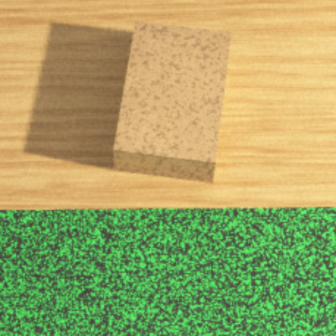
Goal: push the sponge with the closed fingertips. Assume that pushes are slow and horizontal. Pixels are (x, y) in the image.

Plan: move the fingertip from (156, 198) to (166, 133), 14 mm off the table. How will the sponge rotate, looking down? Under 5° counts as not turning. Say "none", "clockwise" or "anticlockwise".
none
